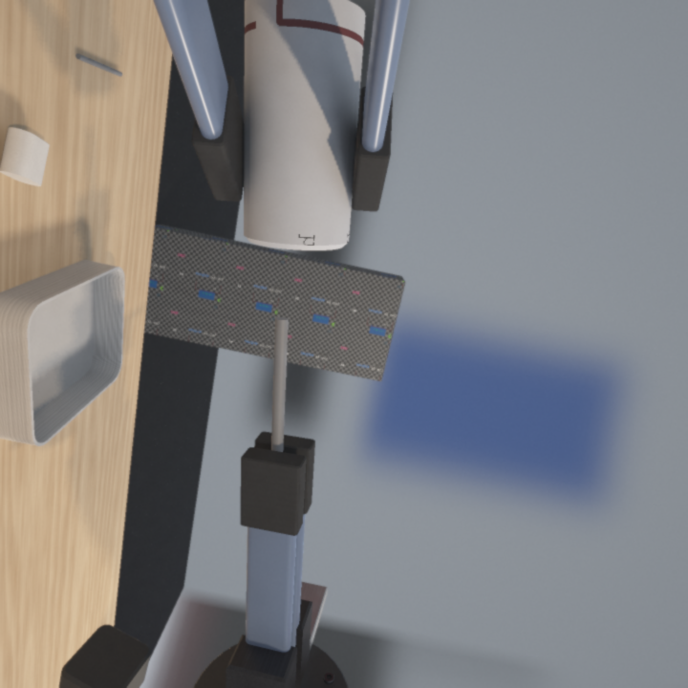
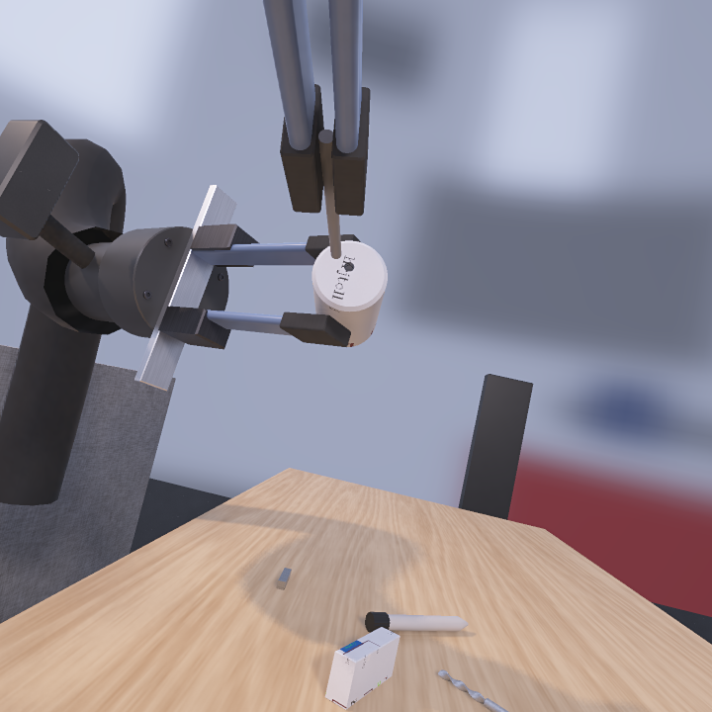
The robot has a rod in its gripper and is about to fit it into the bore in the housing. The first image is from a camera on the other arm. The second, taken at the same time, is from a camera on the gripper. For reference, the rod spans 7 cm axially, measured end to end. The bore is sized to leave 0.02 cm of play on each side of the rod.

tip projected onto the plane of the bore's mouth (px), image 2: [336, 277]
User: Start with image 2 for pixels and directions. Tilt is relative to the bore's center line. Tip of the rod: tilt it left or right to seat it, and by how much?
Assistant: Left by 2°
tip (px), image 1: [281, 318]
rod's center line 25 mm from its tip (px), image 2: [333, 222]
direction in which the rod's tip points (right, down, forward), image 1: [0.07, -0.96, -0.29]
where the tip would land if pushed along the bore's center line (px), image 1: [284, 244]
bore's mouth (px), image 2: [349, 266]
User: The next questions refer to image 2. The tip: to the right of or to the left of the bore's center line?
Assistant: left
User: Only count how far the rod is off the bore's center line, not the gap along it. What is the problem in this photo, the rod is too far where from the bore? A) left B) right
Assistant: A
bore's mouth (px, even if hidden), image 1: [306, 244]
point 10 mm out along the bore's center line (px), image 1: [304, 274]
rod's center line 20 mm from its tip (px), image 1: [279, 375]
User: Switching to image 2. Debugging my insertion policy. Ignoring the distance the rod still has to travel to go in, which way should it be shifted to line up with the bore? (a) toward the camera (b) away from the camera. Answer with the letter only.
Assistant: b
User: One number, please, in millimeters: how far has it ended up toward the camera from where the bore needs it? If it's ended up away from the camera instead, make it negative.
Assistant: +5.5 mm
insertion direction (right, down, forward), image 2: [-0.04, 0.23, 0.97]
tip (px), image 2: [336, 254]
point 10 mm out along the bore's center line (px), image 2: [349, 257]
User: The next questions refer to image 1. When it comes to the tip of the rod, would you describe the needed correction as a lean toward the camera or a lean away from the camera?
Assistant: Toward
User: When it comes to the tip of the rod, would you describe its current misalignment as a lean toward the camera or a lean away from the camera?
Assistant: Away
